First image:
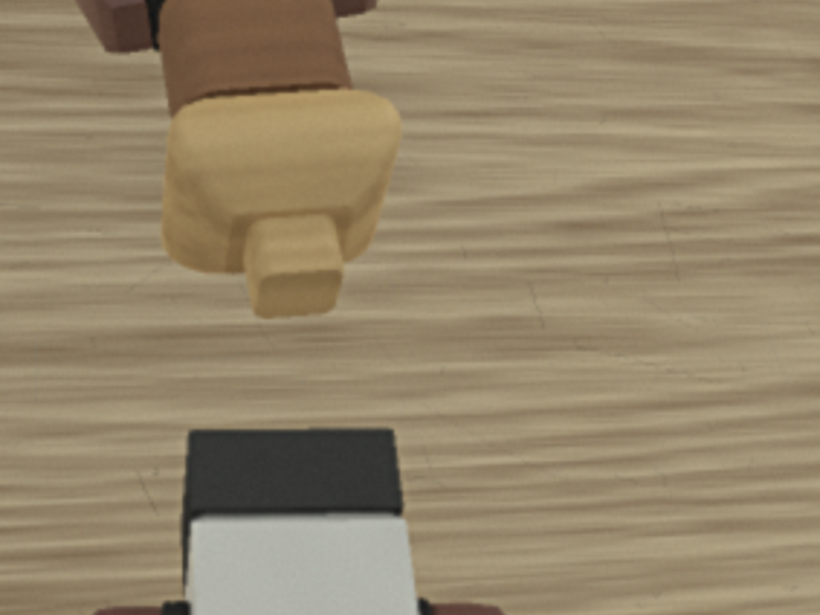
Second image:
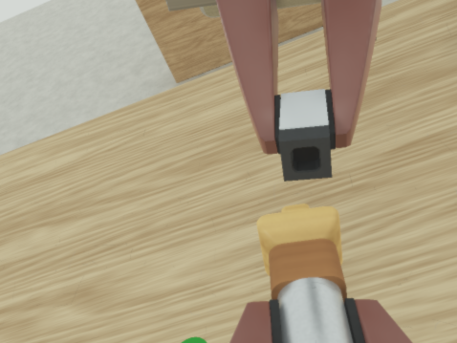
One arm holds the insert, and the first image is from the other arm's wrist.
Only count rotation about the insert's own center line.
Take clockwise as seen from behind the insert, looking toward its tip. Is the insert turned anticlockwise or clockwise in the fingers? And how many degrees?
Anticlockwise, 8.2°
